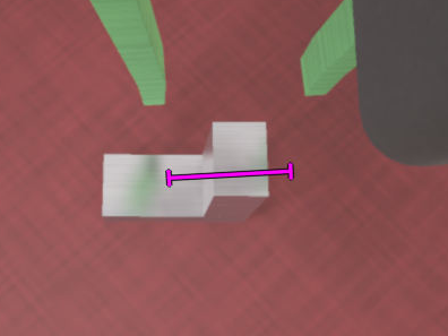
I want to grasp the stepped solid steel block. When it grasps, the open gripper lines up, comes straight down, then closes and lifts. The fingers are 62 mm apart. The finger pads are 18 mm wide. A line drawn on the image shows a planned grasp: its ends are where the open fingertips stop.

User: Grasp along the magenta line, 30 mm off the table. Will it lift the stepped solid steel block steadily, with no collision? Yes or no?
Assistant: Yes
